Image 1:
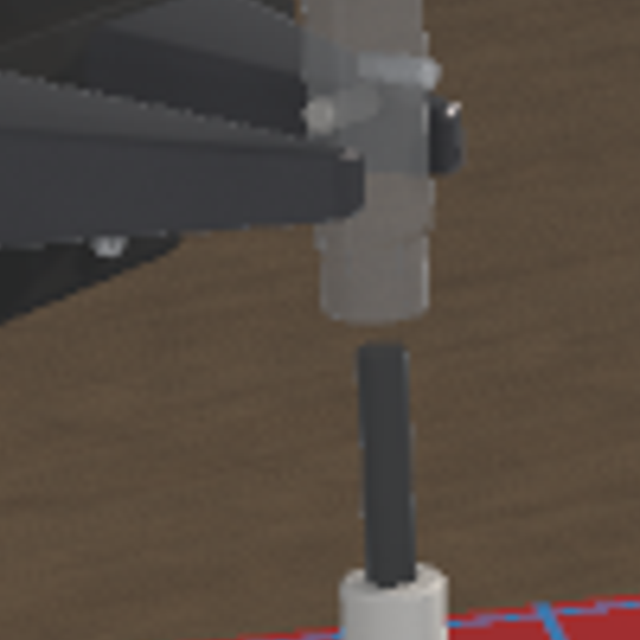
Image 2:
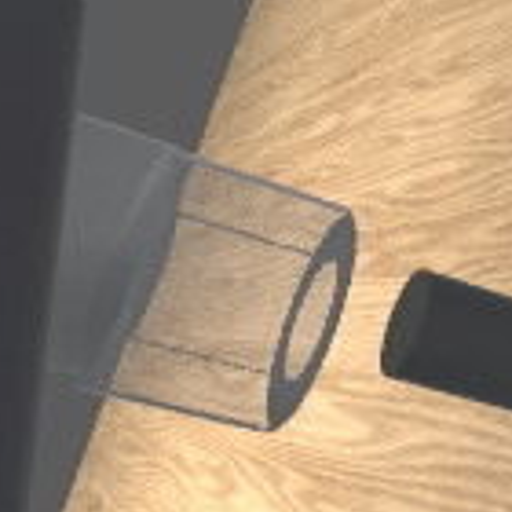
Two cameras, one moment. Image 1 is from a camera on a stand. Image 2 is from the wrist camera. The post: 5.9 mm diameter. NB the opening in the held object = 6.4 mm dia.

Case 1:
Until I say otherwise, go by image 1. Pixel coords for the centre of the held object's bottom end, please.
(376, 309)
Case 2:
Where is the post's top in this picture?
(381, 349)
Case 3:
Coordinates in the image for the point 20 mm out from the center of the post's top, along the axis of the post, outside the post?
(373, 180)
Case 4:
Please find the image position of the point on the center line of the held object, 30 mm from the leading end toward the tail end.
(365, 55)
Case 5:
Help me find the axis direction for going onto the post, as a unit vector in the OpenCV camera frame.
[0.01, 0.98, 0.21]
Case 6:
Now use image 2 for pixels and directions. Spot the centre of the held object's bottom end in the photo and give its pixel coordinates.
(310, 319)
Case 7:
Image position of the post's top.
(404, 322)
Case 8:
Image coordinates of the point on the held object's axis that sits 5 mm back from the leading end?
(206, 289)
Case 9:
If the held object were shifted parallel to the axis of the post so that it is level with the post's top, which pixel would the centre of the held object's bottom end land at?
(395, 344)
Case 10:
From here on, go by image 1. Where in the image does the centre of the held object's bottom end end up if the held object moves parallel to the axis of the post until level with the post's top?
(378, 346)
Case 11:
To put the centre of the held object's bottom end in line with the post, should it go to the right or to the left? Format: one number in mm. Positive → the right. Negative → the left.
0
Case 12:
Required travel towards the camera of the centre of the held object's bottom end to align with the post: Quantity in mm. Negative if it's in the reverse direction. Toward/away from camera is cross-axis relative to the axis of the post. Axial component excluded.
1
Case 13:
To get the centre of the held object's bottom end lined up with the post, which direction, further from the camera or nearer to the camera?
nearer
